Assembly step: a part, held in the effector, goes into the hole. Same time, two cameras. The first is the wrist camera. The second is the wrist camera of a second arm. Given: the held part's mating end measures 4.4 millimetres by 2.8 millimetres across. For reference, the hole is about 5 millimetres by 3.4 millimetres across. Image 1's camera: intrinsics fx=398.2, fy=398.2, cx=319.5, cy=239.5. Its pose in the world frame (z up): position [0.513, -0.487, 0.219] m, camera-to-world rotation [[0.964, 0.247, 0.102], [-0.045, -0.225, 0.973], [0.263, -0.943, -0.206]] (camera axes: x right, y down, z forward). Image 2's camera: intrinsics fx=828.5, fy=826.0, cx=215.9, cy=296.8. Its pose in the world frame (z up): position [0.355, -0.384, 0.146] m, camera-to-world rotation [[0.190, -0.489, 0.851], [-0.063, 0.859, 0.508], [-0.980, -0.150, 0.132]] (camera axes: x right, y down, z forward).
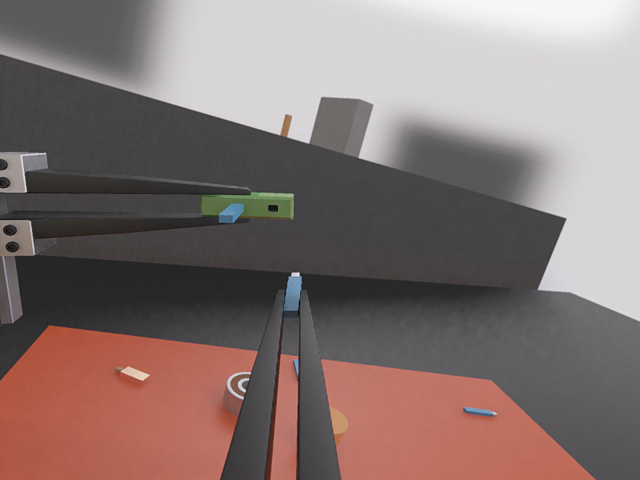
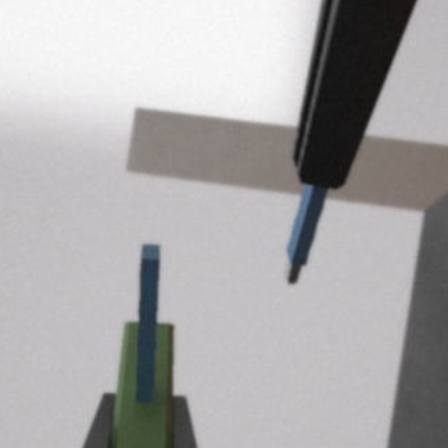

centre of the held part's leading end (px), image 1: [295, 274]
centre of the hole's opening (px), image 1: [272, 208]
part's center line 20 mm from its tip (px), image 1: [293, 292]
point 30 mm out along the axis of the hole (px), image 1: [268, 219]
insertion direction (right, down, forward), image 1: [-0.04, -0.24, 0.97]
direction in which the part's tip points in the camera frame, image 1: [0.00, -0.35, 0.94]
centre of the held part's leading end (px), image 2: [289, 280]
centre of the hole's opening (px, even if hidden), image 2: [148, 343]
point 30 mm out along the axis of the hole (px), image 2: [153, 224]
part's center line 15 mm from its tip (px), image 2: [305, 224]
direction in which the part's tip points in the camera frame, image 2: [-0.19, 0.83, 0.53]
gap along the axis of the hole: 10.9 mm
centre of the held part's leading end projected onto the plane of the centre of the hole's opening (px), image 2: [284, 319]
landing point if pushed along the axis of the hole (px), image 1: [296, 267]

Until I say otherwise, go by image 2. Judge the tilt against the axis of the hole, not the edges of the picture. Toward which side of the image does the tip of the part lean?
Left

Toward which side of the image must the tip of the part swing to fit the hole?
Right

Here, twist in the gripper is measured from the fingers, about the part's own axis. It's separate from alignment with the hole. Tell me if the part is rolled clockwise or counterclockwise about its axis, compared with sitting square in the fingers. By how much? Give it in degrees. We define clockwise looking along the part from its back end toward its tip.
Unclear from this view: probably between 2° clockwise and 26° counterclockwise. I'd look again from closer, or from another side.

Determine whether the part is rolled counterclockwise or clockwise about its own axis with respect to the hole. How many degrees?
Hard to tell from this view: probably between 18° clockwise and 11° counterclockwise. I'd look again from closer, or from another side.

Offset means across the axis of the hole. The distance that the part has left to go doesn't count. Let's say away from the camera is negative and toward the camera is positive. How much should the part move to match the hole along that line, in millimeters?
+15.8 mm

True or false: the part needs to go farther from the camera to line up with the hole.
False
